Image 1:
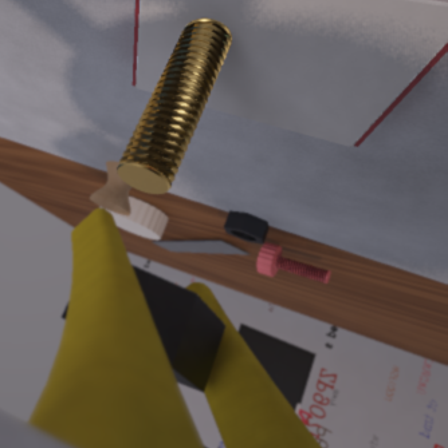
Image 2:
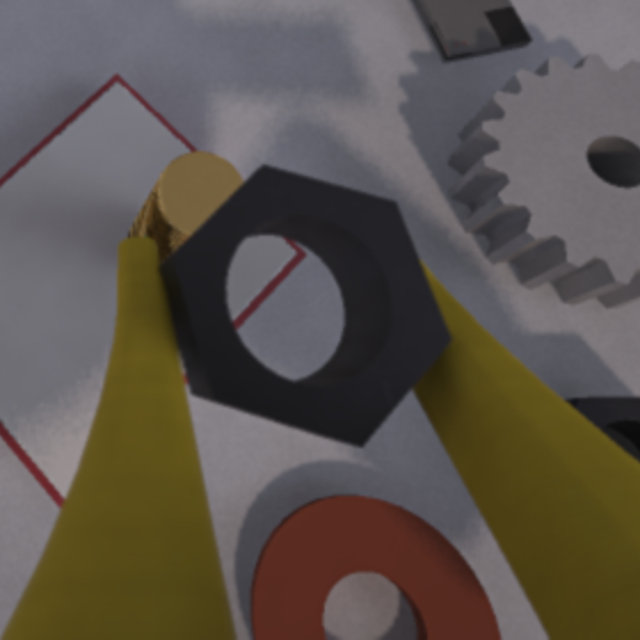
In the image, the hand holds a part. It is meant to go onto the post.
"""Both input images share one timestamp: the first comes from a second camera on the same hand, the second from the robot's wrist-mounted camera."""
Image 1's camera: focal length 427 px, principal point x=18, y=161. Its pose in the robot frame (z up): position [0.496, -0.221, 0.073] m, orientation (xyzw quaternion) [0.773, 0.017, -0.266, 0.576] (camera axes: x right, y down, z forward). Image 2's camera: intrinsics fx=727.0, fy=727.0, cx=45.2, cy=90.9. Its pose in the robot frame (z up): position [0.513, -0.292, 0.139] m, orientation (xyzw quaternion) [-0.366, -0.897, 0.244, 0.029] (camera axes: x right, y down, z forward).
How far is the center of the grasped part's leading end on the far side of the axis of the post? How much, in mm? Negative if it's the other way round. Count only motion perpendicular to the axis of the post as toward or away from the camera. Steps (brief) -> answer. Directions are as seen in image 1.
Image 1: leading end at x=152, y=290, post at x=142, y=180
Image 2: leading end at x=272, y=306, post at x=202, y=193
Let g be the gap along the axis, d the offset away from image 1's camera, and s the offset to the right in image 1
s ≈ 9.1 mm
In image 1 it looks 15.3 mm out along the axis: 0.9 g + 0.43 d - 0.02 s = 15.3
In image 2 it looks 11.3 mm across the axis (right is positive): -0.99 d - 0.15 s = 11.3
Solving: g = 23.3 mm, d = -12.8 mm
Answer: -12.8
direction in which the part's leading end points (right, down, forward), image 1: [0.47, -0.81, 0.34]
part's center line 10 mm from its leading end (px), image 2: x=308, y=296
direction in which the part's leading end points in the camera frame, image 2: [0.01, 0.35, 0.94]
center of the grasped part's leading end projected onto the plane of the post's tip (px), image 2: x=219, y=320
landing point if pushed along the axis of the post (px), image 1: x=200, y=169
